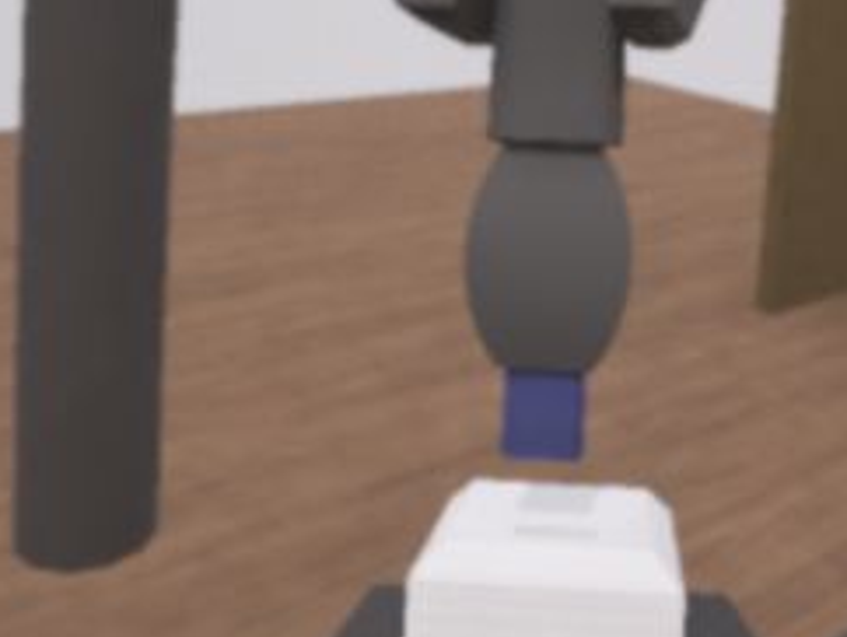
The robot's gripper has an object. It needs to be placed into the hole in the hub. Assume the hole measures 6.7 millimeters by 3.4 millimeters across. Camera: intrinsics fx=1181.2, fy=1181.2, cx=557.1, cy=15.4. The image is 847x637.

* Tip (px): (542, 456)
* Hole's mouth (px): (554, 531)
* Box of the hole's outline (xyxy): [512, 524, 597, 539]
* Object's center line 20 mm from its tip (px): (553, 191)
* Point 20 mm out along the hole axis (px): (564, 272)
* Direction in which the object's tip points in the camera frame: [-0.04, 0.99, -0.15]
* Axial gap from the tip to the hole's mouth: 6.4 mm
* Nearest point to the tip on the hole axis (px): (557, 446)
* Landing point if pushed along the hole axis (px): (538, 545)
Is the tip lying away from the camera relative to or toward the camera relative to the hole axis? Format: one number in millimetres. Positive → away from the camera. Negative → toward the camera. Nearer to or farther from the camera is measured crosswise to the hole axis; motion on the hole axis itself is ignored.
-3.9
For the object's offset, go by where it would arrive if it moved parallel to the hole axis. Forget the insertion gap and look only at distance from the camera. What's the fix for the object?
Move it away from the camera.
